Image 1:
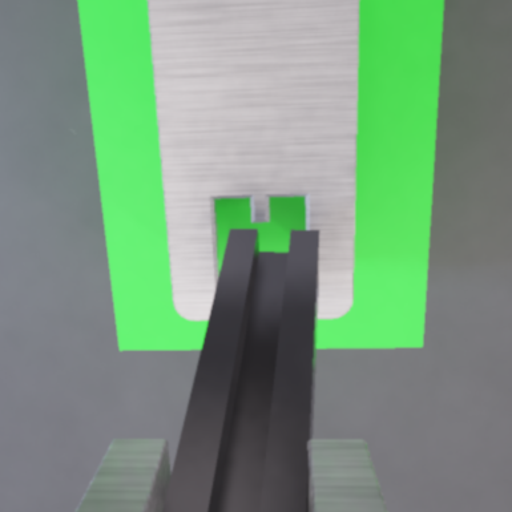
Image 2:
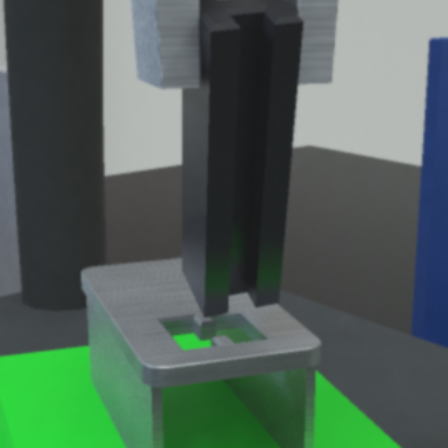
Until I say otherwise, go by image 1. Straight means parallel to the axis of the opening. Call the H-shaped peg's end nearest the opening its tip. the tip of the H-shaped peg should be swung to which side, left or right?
left
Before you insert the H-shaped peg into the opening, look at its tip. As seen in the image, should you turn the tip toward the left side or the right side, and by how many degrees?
The left side, 3.1 degrees
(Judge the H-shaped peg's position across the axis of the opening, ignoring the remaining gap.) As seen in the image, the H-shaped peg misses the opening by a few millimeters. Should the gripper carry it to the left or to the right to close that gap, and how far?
To the left, 4.5 mm
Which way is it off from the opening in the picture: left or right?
Right
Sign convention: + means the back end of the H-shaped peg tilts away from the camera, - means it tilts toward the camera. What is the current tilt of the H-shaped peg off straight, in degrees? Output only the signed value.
+21.5
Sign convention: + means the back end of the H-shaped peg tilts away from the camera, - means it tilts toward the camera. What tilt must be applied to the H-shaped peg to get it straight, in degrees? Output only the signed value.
-21.5
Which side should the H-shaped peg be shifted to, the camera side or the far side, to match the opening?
The camera side, 1.0 mm.
